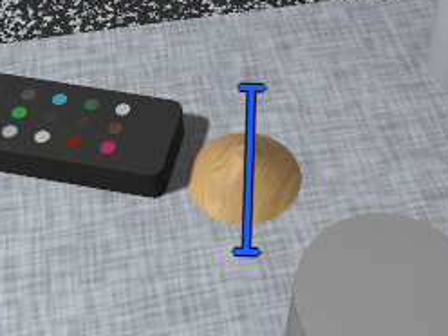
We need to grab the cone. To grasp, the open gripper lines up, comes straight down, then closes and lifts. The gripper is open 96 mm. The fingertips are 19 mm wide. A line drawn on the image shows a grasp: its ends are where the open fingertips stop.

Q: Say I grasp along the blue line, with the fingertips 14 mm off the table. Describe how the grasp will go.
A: It slips out of the fingers as they lift.
